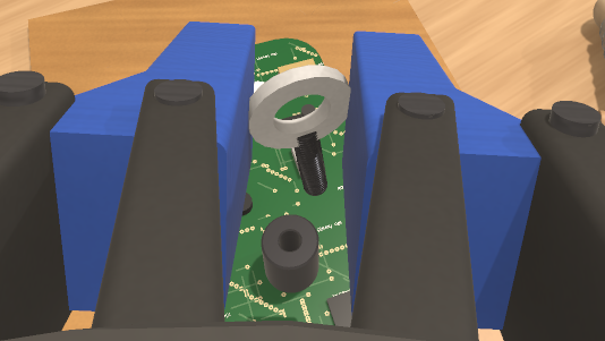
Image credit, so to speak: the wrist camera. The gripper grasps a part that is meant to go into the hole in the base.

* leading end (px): [315, 185]
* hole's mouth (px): [290, 240]
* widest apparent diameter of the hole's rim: 22 px
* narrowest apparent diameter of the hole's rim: 20 px
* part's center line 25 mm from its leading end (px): [296, 92]
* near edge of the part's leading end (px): [316, 196]
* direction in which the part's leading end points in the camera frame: [0.09, 0.66, 0.75]
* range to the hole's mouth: 13.6 cm
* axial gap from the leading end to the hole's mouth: 30 mm
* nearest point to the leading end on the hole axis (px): [284, 161]
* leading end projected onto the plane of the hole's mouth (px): [315, 261]
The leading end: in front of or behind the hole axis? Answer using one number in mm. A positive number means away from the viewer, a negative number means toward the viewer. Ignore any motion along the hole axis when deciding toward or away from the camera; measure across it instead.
-5
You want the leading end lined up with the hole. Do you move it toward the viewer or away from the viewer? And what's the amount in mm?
away, 5 mm
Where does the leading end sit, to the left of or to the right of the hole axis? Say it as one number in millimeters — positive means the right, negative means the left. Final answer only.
+5
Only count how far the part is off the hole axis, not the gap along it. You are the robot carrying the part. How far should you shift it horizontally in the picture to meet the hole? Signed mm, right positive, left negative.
-5 mm
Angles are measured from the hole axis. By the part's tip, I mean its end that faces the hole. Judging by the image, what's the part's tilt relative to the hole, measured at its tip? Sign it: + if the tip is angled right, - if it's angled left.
6°
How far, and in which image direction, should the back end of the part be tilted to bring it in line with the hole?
6° to the right
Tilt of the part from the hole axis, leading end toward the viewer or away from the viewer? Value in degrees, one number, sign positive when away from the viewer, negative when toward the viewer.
0
